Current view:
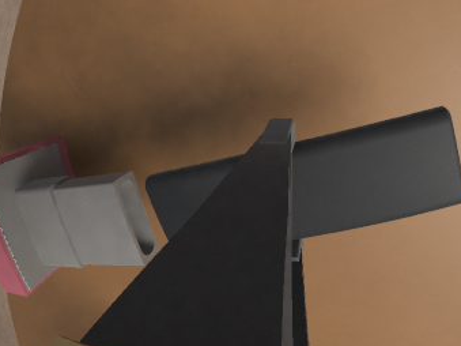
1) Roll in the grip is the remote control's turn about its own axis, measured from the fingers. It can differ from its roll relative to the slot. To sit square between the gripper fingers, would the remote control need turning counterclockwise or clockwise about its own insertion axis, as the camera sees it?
Counterclockwise

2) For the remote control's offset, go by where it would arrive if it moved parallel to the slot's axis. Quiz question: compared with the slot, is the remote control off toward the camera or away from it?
Toward it

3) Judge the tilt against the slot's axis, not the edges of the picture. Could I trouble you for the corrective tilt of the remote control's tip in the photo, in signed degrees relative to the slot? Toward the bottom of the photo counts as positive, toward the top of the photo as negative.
-2°

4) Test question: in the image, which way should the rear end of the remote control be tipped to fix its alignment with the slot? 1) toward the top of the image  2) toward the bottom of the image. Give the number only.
2

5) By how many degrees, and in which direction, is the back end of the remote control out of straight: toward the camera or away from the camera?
6°, toward the camera

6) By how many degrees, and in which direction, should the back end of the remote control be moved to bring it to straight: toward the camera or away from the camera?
6°, away from the camera

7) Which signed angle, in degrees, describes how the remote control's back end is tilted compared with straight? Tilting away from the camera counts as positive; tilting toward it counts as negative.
-6°
